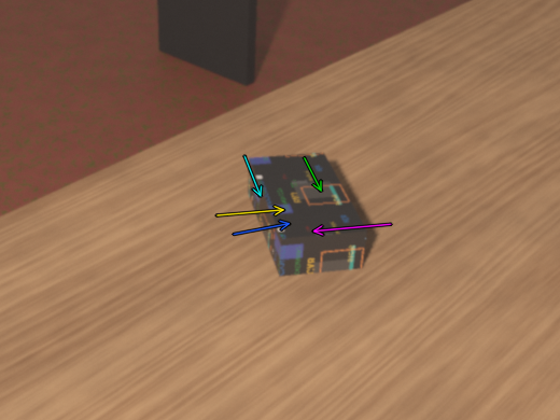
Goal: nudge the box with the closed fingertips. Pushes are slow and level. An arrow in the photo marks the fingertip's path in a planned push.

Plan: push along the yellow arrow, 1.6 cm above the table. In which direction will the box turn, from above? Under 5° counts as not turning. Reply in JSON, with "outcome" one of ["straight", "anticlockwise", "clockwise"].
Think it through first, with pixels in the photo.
The push goes from (216, 215) to (283, 209).
In the photo, it goes mostly right.
The center of mass is at (302, 210).
The push's line passes through the center of mass.
Pushing right, through the center of mass, slides it with almost no turn.
Answer: {"outcome": "straight"}
